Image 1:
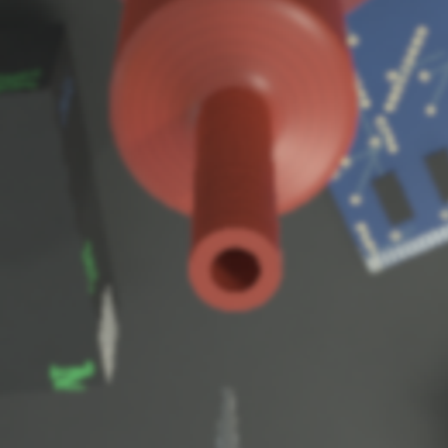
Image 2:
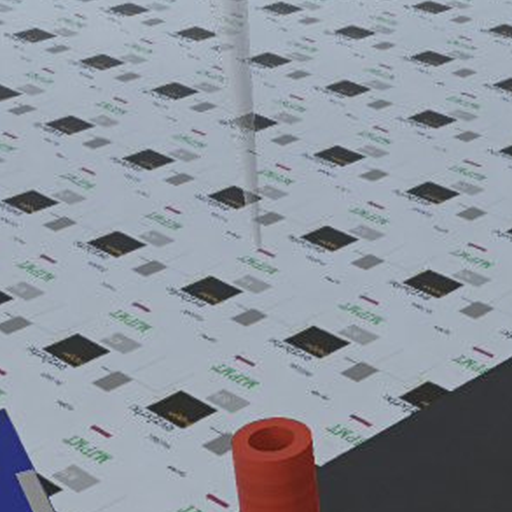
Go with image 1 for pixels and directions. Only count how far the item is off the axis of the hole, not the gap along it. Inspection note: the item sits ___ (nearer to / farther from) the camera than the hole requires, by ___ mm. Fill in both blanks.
Nearer to, 1.2 mm
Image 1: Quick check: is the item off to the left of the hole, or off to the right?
It's off to the left.
